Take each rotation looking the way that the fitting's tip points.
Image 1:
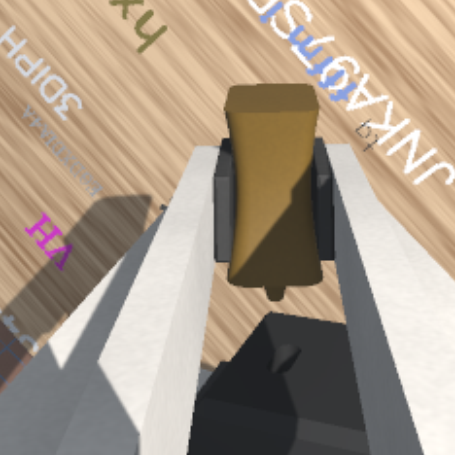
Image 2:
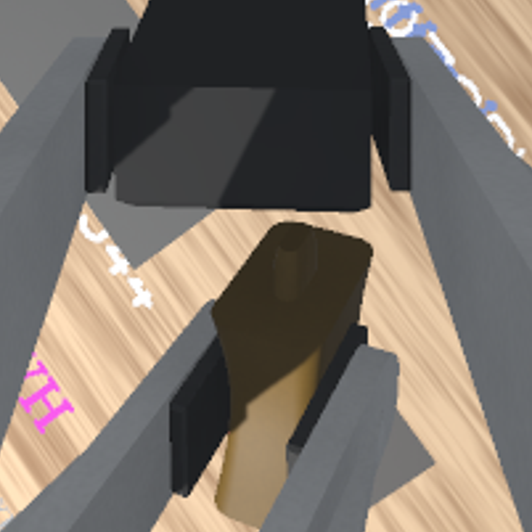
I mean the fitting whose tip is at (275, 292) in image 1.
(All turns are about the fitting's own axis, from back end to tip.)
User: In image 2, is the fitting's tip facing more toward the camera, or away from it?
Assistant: Toward
